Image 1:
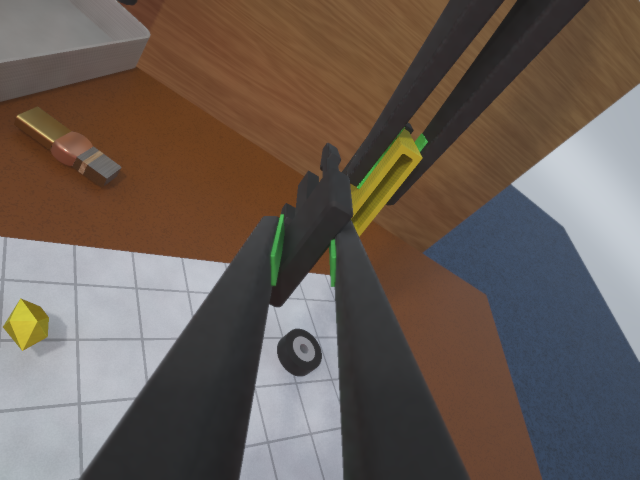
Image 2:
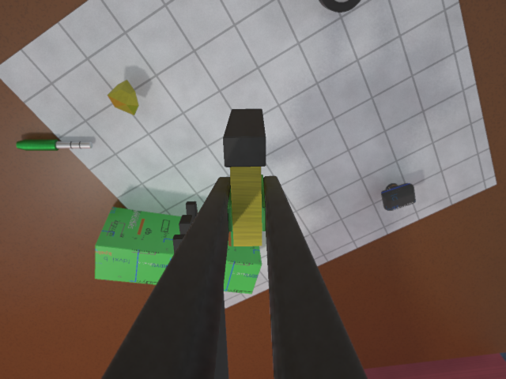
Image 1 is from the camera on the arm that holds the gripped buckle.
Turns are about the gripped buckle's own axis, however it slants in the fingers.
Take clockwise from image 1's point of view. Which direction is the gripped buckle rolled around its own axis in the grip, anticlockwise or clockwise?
Clockwise
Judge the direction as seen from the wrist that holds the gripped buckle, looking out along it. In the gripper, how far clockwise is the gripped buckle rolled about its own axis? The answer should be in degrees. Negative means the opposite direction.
31.5
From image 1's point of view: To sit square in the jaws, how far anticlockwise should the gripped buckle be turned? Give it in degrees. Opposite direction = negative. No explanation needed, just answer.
31.5
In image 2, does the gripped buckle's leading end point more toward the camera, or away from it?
Toward
